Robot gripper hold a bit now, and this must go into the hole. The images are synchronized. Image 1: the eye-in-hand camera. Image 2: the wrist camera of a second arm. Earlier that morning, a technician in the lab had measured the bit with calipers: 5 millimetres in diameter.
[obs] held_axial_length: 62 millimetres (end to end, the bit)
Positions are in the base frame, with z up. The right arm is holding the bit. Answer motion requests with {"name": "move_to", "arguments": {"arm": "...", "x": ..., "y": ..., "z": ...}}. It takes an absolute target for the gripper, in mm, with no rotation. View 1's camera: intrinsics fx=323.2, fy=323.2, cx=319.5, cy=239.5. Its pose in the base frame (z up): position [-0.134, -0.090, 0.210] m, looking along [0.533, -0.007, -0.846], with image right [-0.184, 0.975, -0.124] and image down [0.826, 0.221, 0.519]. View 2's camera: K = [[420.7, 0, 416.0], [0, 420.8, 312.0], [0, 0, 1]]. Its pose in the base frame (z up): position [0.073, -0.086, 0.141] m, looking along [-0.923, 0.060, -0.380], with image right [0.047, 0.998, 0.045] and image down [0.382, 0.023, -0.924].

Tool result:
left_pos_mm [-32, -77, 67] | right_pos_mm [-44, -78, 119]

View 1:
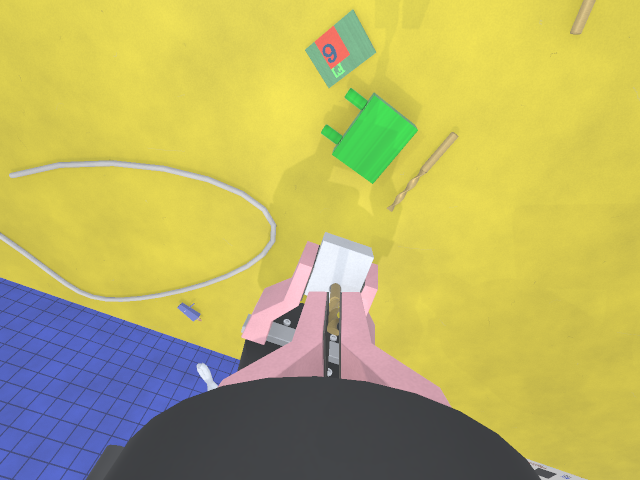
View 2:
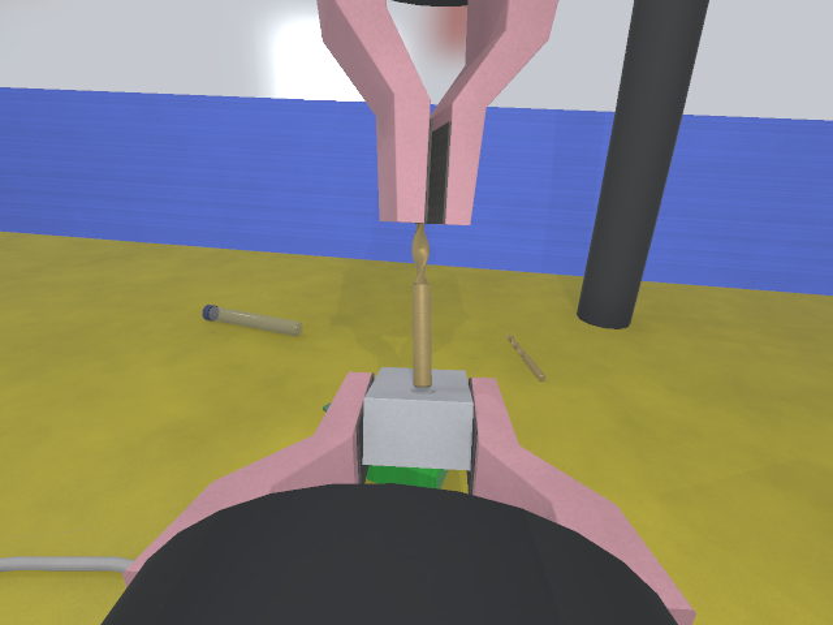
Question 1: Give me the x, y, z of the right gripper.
[-44, -78, 119]
